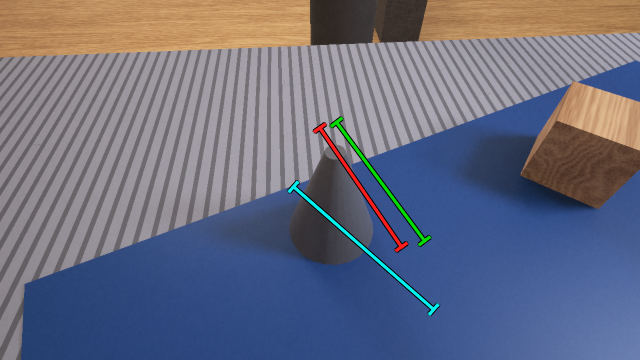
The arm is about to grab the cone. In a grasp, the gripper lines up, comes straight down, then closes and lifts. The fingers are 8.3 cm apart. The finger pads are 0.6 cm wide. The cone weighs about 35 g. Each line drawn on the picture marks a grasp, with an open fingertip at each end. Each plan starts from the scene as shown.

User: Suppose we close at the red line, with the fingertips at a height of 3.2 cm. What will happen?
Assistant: A finger catches its edge, and pushes it aside.

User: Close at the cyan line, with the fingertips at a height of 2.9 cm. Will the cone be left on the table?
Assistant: Yes.
